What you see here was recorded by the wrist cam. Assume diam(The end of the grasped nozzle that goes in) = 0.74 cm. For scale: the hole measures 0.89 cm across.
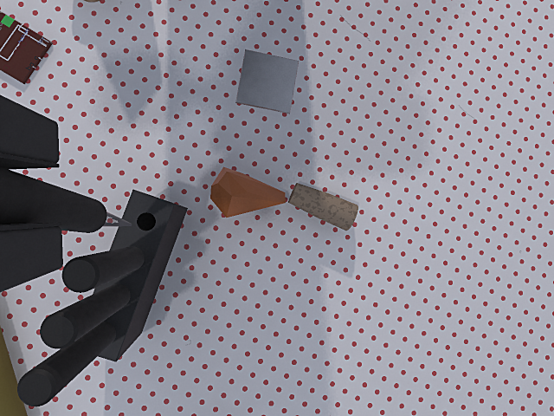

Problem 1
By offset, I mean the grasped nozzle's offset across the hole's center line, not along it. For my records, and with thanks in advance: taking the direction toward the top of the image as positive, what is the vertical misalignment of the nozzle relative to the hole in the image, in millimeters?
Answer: -1 mm
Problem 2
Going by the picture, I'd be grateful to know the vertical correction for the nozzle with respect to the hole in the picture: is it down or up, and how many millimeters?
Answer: Up, 1 mm
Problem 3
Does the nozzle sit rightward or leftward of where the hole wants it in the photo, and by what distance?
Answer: Leftward, 5 mm
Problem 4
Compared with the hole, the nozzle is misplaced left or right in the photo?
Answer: Left
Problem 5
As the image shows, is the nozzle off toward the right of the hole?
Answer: No
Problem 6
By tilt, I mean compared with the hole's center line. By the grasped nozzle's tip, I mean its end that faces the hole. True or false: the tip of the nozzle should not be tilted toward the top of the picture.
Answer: False
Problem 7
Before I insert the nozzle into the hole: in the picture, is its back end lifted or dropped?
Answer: Lifted
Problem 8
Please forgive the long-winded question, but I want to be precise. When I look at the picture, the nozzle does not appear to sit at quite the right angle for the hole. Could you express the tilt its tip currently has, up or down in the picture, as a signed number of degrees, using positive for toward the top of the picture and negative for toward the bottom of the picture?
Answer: -4°
